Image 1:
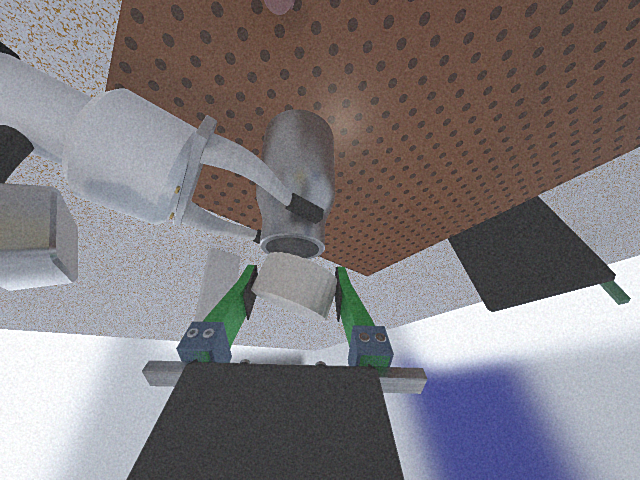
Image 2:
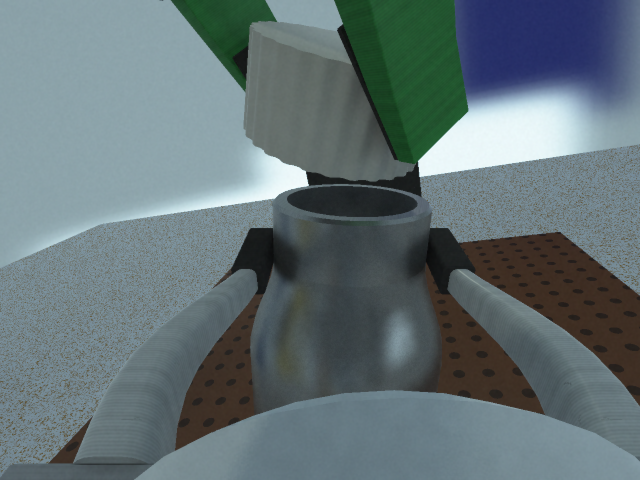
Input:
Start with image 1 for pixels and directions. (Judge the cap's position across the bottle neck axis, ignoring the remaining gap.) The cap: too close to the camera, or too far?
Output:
Too close
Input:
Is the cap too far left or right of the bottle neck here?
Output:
right
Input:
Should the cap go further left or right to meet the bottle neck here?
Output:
left
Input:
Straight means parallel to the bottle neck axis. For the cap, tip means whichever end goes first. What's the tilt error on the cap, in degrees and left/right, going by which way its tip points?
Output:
19° right
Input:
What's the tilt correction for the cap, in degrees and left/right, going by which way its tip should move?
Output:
19° left
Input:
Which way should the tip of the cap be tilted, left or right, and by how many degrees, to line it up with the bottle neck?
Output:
Left, 19 degrees
